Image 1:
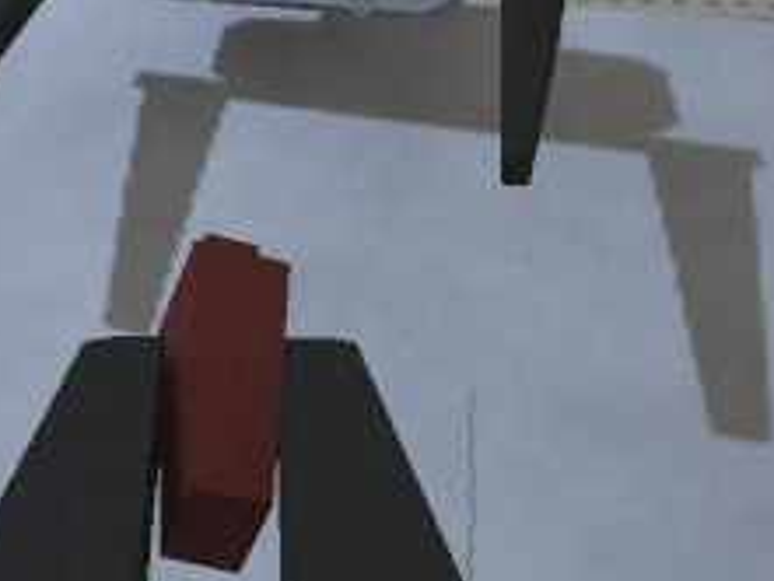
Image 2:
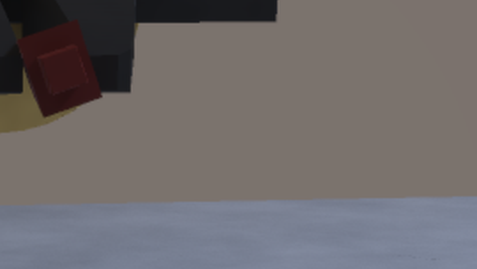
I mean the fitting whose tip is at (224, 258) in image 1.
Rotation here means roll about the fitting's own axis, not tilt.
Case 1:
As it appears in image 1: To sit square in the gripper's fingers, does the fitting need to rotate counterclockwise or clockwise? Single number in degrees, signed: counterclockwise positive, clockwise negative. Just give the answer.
18.2
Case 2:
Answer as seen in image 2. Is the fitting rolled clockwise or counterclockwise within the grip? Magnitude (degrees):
counterclockwise, 18.2 deg
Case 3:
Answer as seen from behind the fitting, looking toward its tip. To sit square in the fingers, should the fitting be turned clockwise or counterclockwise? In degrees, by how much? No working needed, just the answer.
counterclockwise, 18.2 deg
